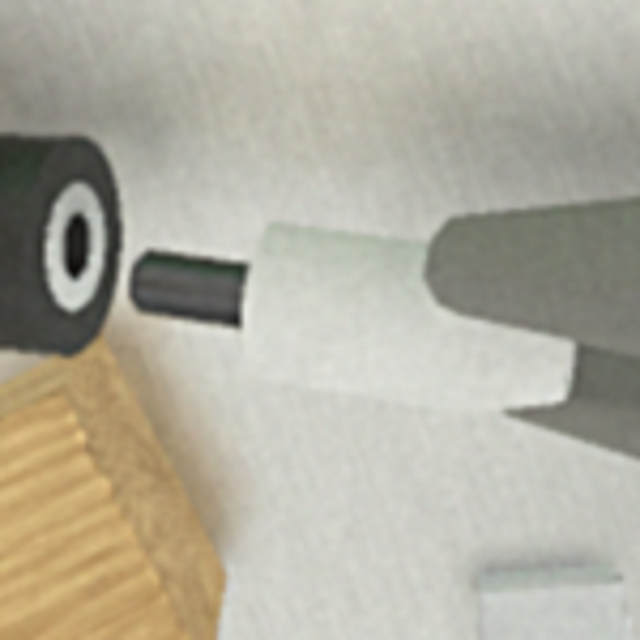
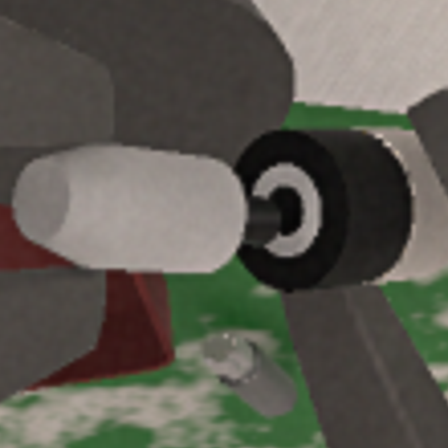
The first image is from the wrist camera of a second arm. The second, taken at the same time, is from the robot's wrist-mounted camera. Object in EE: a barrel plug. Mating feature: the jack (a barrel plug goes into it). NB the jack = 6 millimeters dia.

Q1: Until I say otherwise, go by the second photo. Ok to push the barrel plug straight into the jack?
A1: No. Swing the barrel plug's tail end 6° down in the image and 3° away from the camera, pivoting on its tip. Shift the barrel plug 1 mm up in the image and 3 mm away from the camera. Then push it straight in.
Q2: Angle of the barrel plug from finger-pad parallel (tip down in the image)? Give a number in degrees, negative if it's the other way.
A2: 6
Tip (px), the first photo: [136, 279]
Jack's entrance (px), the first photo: [76, 246]
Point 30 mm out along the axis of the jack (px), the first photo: [427, 268]
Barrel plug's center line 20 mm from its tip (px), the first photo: [378, 316]
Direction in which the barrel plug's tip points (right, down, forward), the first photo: [-0.91, -0.10, 0.40]
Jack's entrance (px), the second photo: [285, 210]
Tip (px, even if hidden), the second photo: [266, 221]
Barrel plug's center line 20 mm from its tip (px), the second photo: [143, 209]
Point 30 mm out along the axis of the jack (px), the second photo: [92, 220]
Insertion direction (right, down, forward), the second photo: [0.71, 0.02, 0.70]
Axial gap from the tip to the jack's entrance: 7 mm
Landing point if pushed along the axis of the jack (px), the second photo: [304, 219]
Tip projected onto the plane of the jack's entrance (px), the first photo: [64, 274]
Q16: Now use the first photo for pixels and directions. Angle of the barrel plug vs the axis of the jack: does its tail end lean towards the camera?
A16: No
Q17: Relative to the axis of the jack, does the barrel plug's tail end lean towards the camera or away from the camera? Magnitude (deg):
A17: 5° away
